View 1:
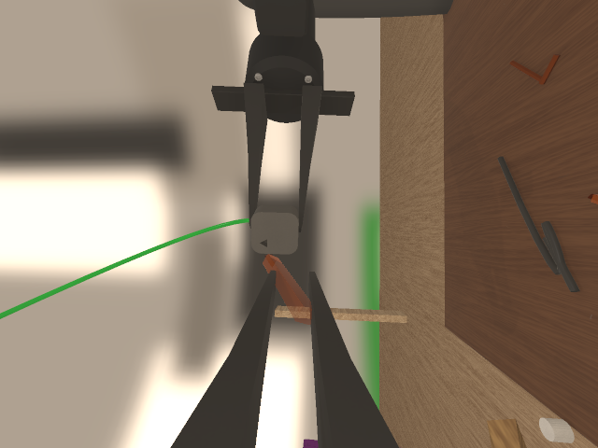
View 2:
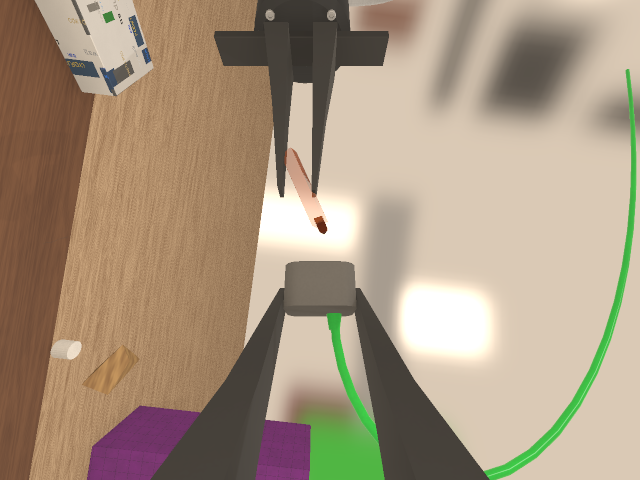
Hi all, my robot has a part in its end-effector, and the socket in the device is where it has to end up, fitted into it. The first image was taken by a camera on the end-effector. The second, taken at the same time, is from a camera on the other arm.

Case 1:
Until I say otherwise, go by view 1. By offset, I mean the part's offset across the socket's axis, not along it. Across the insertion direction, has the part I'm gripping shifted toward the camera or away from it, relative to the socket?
It has shifted toward the camera.

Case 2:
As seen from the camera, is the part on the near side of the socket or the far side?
near

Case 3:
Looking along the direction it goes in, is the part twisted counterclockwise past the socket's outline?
No.

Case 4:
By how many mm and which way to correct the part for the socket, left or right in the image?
3.3 mm left

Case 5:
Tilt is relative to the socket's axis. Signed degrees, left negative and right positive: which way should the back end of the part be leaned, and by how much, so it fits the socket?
-21°
